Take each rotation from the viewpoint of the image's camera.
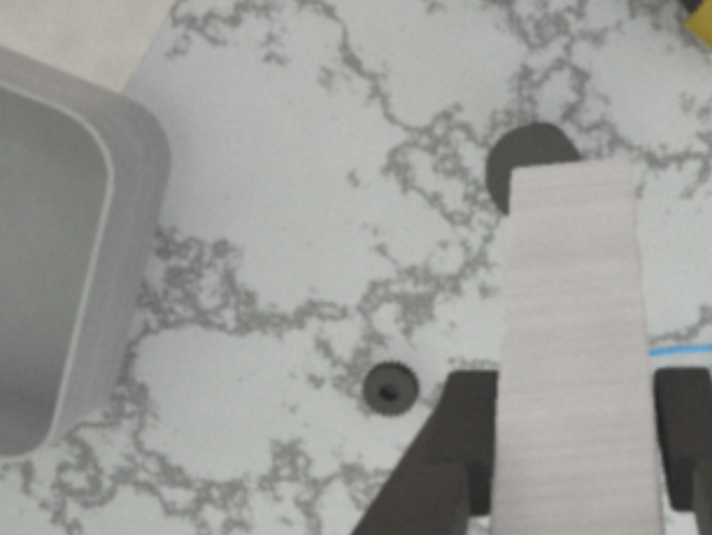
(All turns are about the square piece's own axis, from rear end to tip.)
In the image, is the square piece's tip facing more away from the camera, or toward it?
away
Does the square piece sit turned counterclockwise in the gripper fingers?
yes
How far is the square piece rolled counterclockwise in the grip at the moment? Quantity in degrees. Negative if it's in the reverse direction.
+6
